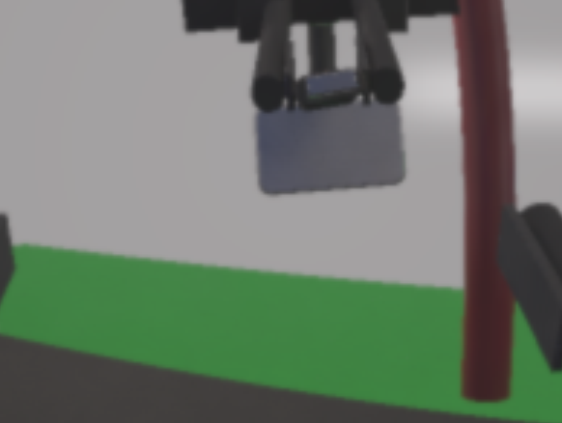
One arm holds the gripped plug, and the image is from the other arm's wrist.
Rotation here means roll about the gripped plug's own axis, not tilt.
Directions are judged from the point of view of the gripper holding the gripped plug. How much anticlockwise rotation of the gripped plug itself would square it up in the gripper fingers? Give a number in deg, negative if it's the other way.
5.8
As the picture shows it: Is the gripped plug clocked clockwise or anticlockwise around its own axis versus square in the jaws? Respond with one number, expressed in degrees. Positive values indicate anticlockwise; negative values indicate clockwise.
5.8
